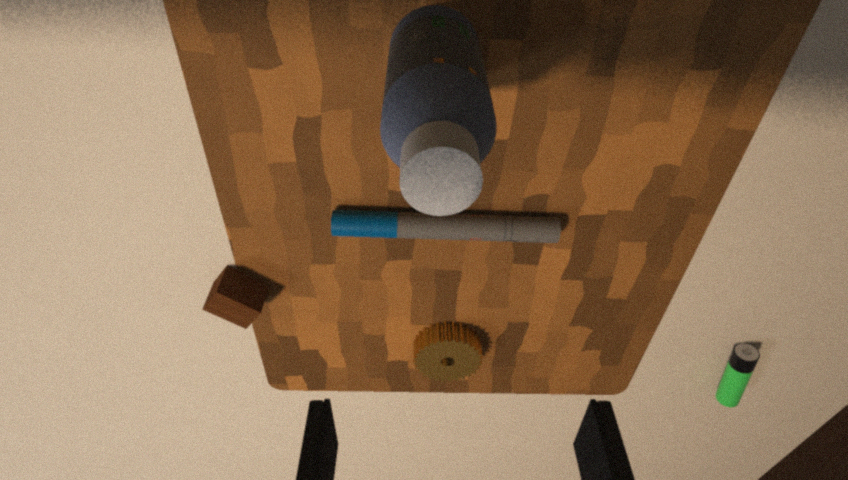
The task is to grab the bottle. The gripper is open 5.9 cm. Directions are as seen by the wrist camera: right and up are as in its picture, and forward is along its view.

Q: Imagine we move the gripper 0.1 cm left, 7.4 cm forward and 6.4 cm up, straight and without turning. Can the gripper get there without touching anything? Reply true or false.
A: true
